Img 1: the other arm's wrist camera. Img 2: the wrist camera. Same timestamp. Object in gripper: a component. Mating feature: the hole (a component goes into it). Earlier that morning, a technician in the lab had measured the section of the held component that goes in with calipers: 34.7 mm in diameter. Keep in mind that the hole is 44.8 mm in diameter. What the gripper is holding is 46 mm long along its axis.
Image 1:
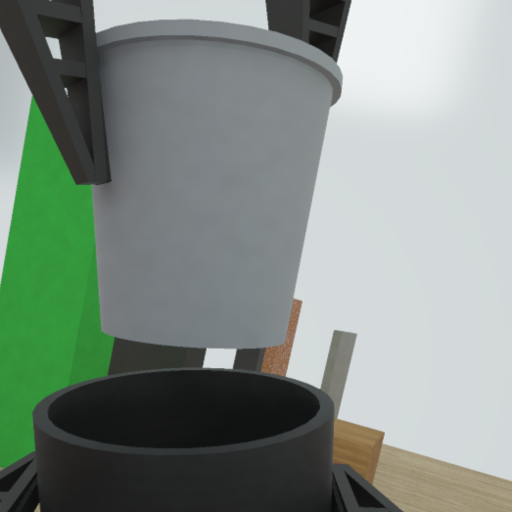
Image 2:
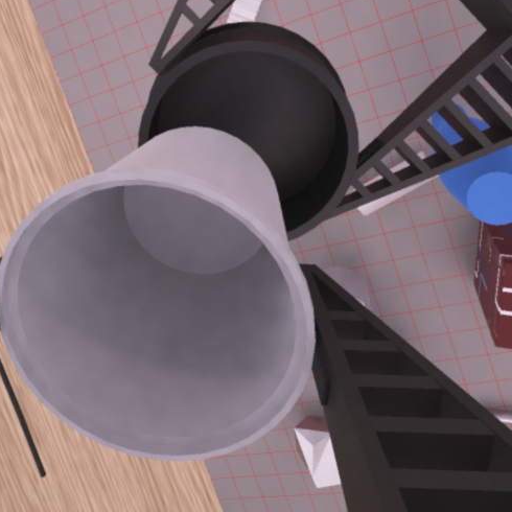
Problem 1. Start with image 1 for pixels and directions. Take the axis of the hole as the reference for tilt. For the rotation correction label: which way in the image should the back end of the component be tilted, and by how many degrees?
Left, 5°
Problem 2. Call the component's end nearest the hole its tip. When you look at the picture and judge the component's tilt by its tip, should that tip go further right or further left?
The tip should go further right.
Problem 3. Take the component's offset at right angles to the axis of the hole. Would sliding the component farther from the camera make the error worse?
Yes
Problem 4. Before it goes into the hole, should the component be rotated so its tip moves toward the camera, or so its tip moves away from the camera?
It should be rotated so its tip moves away from the camera.
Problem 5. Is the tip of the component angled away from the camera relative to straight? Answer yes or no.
no
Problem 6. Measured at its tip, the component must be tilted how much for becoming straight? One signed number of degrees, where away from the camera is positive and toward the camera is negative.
+2°
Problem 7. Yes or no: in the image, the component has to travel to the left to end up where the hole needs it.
Yes
